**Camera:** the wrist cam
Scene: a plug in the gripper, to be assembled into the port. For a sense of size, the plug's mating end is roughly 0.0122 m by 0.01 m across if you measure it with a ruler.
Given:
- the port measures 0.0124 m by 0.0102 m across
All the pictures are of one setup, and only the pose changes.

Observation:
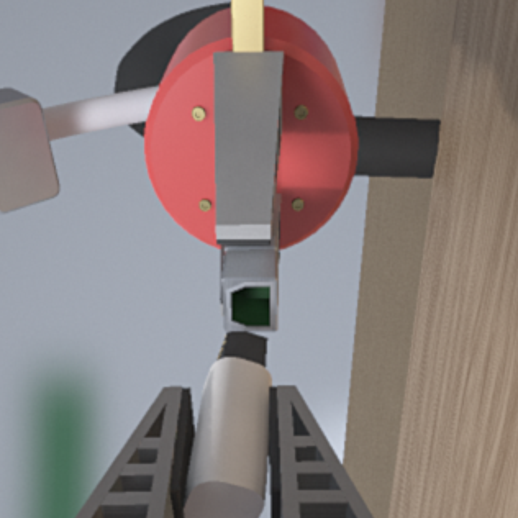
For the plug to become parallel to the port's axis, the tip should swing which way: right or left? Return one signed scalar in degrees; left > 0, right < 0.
2
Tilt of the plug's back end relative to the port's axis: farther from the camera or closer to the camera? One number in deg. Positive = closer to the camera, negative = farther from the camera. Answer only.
0
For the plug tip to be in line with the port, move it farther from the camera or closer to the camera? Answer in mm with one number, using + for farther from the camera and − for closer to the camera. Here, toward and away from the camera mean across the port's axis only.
-6.5
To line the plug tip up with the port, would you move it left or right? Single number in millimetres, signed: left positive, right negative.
-1.9

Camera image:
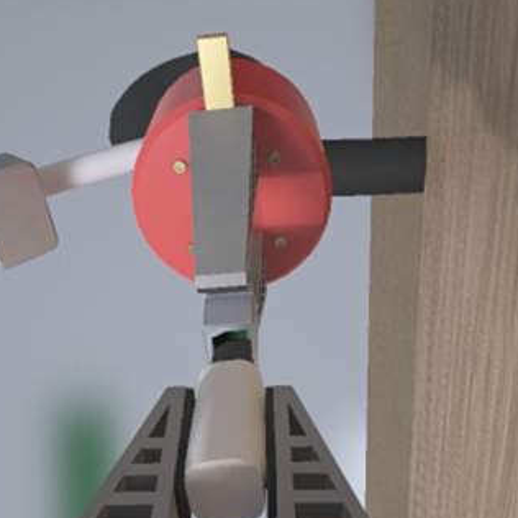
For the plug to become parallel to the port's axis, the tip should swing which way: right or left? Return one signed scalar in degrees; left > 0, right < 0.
1
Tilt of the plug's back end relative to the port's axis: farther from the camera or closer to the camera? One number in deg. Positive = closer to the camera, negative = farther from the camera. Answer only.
8
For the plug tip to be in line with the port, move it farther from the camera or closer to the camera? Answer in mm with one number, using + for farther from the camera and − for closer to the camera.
5.6
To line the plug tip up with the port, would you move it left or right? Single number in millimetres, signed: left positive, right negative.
1.1

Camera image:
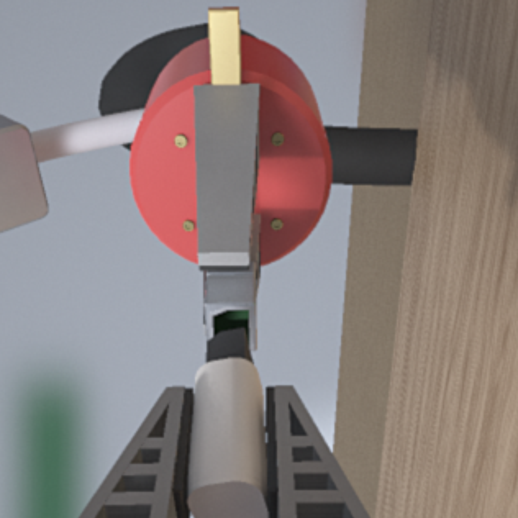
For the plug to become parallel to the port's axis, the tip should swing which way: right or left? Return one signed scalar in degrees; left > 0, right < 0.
-1
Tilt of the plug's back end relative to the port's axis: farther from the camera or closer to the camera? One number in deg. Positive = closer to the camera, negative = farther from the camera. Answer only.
0
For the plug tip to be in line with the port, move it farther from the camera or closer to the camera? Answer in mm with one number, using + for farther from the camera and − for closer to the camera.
4.9

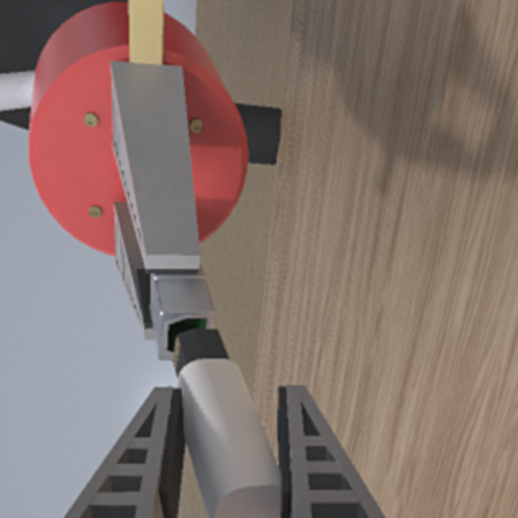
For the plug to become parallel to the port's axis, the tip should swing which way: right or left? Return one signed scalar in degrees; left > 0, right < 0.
-4
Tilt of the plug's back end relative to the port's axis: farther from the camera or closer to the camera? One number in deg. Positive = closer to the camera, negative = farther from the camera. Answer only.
-1
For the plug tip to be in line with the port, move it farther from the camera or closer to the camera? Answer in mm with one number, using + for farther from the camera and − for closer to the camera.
3.5
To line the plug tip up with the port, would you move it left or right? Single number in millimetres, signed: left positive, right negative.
1.3

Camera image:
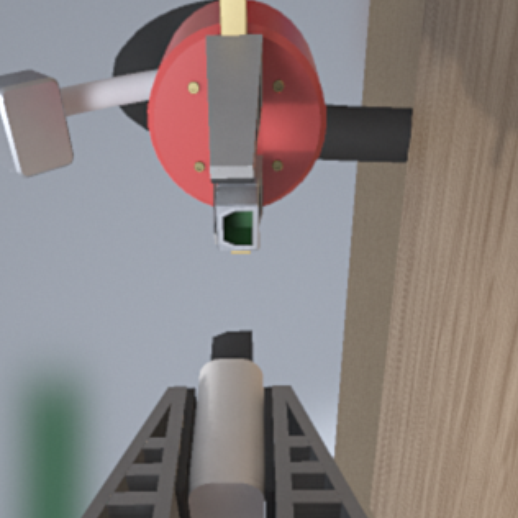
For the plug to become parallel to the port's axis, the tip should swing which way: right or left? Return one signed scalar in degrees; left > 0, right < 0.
0
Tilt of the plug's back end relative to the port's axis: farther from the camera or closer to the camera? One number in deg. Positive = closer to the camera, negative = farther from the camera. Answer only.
0
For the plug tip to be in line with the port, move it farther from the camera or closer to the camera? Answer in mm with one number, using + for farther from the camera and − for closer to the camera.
0.0
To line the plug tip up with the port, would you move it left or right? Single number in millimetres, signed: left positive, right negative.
0.0
